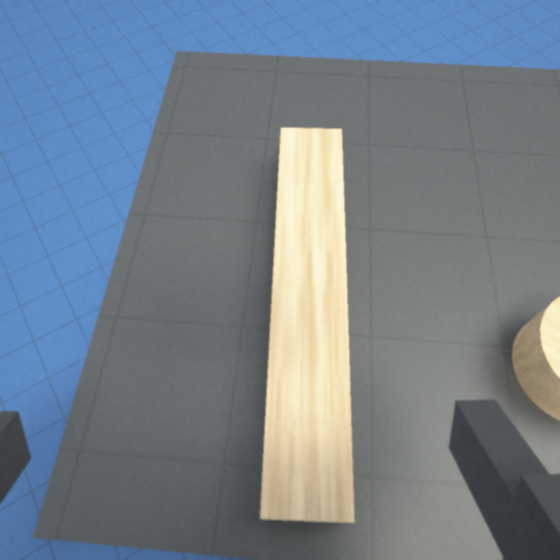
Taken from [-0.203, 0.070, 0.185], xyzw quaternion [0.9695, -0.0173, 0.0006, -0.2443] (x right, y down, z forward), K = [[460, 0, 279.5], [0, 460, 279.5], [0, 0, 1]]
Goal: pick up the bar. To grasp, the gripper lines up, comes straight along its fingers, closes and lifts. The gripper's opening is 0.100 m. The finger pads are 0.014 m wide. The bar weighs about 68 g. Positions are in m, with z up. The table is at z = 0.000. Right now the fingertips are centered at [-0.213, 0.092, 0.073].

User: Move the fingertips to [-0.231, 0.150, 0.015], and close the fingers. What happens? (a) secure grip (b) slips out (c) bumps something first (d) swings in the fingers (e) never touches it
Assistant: c
